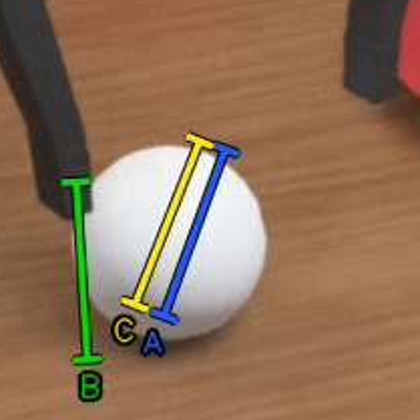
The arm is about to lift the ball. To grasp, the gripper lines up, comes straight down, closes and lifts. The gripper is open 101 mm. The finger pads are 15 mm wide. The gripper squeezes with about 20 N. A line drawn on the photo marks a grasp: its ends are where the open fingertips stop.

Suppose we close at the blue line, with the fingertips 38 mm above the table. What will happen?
It's held firmly, and lifts cleanly.
